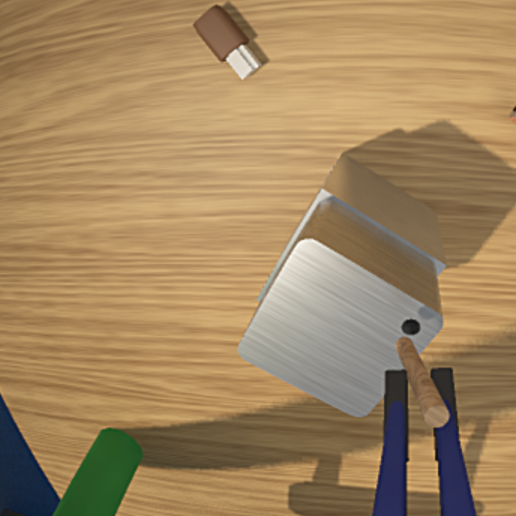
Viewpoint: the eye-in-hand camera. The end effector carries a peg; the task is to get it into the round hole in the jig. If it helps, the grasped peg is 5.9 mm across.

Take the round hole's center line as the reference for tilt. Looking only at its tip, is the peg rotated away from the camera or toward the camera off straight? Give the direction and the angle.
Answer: Away from the camera, 16°

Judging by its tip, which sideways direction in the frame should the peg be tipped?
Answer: Right

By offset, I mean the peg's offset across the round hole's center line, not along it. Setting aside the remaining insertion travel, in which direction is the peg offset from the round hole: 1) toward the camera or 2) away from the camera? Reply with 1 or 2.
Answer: 1

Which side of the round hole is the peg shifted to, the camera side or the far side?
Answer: The camera side, 3.2 mm.

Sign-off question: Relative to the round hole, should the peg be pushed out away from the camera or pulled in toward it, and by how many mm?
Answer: Out away from the camera, 3.2 mm

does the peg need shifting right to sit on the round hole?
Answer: yes
